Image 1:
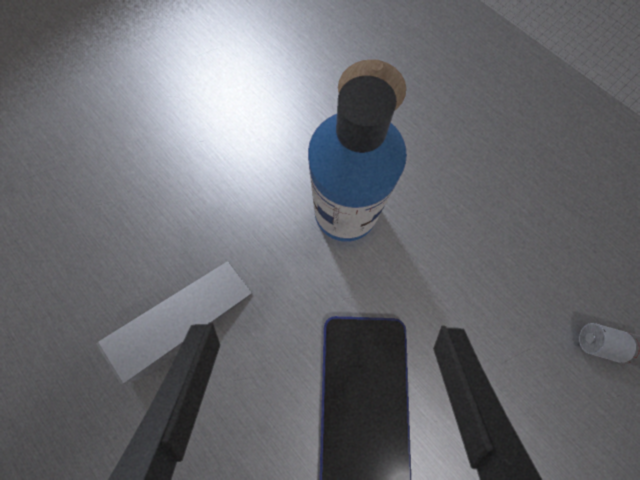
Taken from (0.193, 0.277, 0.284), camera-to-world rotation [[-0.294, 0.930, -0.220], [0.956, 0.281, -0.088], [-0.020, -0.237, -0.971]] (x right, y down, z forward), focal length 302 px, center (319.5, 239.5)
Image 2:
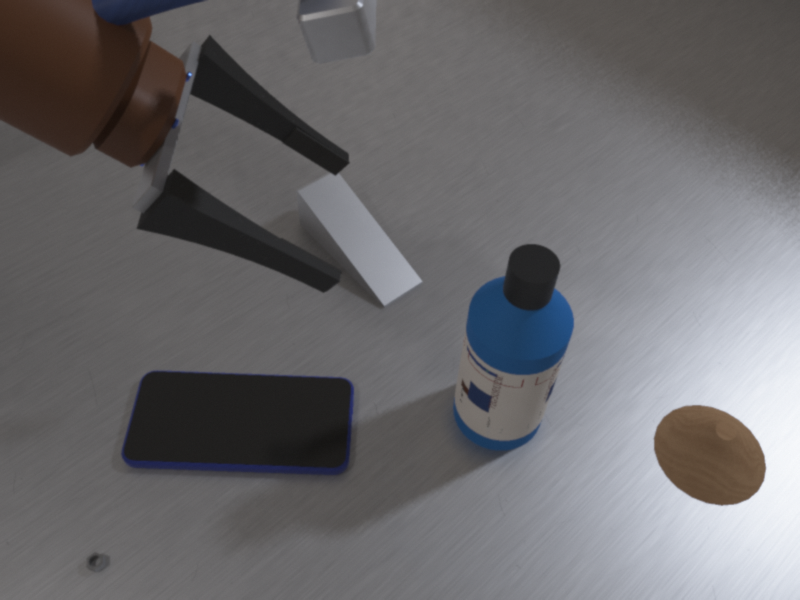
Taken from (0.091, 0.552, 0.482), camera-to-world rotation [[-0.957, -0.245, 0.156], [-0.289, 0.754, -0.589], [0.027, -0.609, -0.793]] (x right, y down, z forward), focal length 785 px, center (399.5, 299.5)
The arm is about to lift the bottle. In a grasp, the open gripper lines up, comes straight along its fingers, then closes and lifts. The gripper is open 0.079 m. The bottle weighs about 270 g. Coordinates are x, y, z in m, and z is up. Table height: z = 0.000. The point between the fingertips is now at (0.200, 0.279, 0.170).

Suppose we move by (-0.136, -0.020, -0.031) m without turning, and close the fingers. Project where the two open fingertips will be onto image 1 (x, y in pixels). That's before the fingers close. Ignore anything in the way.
(291, 80) and (431, 79)

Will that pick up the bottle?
Yes

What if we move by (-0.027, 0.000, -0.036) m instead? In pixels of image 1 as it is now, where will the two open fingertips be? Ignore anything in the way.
(262, 275) and (421, 277)

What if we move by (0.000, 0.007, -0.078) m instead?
(272, 328) and (402, 330)
